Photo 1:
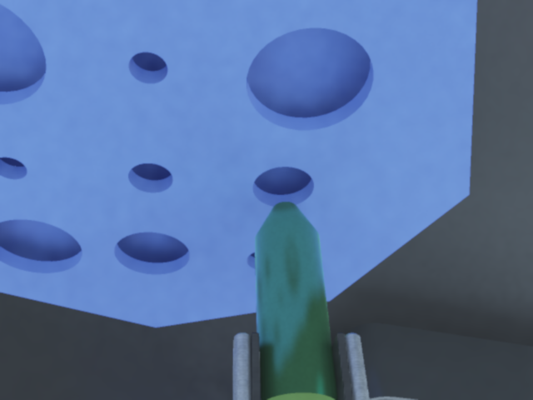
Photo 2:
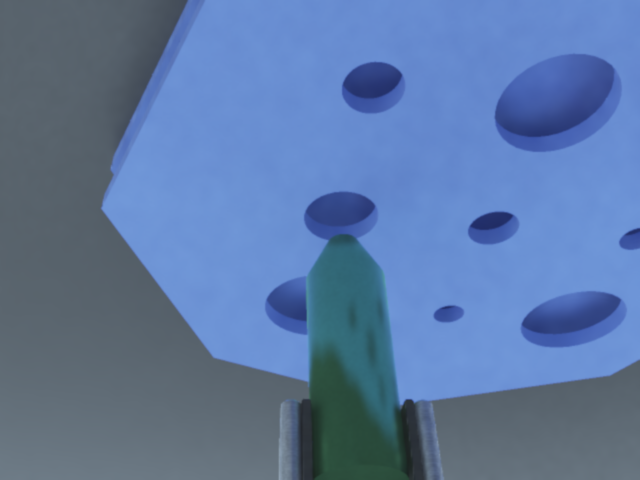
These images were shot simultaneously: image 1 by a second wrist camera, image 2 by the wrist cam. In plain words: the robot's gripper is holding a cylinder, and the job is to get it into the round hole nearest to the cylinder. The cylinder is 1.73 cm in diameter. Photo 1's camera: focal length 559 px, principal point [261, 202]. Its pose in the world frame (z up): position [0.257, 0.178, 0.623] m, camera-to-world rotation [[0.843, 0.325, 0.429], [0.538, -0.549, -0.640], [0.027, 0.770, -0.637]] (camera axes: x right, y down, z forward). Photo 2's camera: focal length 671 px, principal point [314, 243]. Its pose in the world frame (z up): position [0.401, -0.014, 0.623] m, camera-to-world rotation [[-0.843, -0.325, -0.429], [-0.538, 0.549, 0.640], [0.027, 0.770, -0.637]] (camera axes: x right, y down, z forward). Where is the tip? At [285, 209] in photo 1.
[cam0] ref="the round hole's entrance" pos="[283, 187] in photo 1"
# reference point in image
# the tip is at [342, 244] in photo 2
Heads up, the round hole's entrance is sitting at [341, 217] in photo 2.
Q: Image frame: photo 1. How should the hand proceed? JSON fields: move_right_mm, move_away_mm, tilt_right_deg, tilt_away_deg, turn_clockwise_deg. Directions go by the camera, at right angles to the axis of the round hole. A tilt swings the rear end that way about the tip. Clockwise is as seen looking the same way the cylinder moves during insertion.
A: {"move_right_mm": 0.0, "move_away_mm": 0.0, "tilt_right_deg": 0, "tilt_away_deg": 0, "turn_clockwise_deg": 0}
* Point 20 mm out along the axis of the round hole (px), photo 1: [287, 244]
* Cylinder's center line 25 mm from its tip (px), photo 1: [290, 287]
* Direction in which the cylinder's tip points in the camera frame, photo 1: [-0.03, -0.77, 0.64]
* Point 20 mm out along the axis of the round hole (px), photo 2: [346, 286]
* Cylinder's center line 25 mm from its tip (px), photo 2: [349, 338]
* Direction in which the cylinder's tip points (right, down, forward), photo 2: [-0.03, -0.77, 0.64]
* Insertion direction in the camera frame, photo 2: [-0.03, -0.77, 0.64]
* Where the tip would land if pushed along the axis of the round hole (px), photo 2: [340, 217]
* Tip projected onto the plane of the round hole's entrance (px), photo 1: [283, 187]
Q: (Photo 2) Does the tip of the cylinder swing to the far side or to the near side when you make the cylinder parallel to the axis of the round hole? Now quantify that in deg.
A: 0°
